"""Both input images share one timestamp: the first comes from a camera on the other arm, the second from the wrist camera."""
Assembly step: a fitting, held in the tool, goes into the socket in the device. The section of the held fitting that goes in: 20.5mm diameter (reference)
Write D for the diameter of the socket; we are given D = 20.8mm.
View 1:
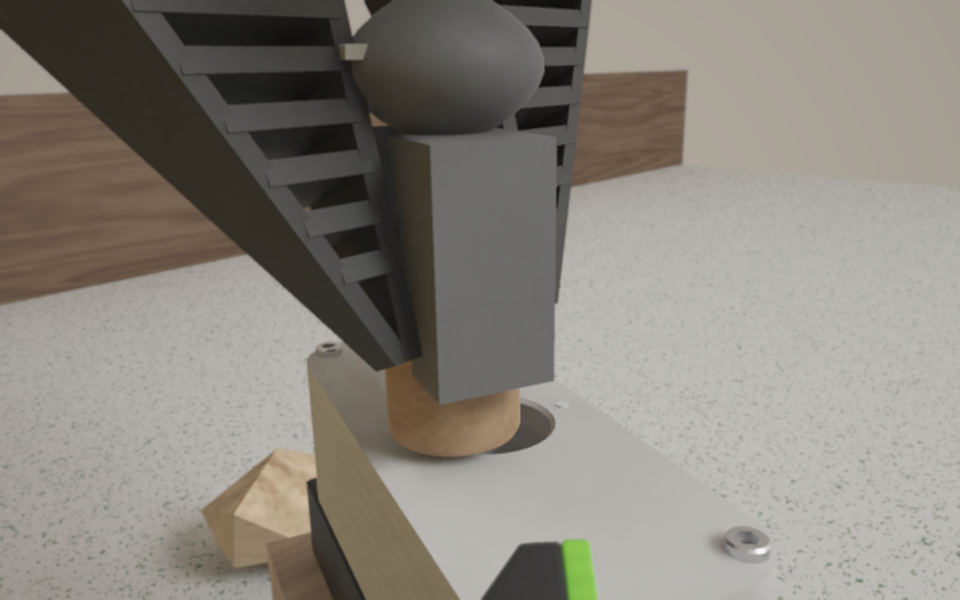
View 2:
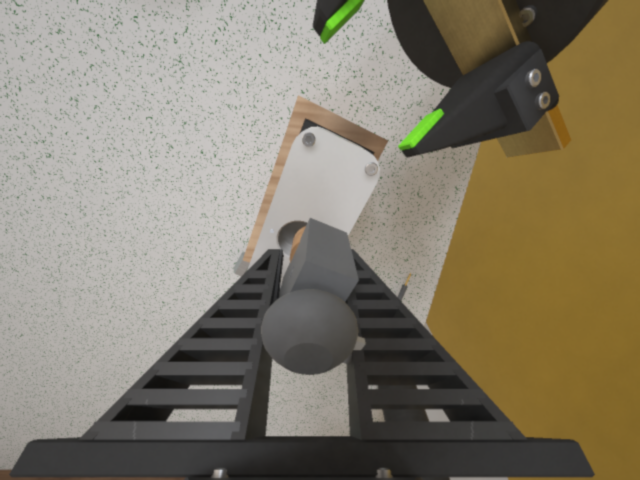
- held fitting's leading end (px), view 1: (454, 426)
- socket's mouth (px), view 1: (487, 421)
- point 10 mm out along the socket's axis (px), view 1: (486, 364)
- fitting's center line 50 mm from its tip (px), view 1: (444, 94)
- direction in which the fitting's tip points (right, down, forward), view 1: [0.02, 0.96, 0.29]
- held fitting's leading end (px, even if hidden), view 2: (314, 243)
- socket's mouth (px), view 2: (298, 241)
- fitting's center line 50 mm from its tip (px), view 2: (310, 321)
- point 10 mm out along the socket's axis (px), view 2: (296, 251)
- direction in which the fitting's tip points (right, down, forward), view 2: [0.00, -0.45, 0.89]
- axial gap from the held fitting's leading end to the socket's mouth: 2.1 mm
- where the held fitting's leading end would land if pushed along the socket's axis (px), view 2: (314, 241)
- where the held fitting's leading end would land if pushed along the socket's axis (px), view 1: (454, 438)

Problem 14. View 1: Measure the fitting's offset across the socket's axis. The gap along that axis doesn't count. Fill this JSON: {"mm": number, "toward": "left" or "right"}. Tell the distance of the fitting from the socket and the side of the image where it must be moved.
{"mm": 5.3, "toward": "right"}
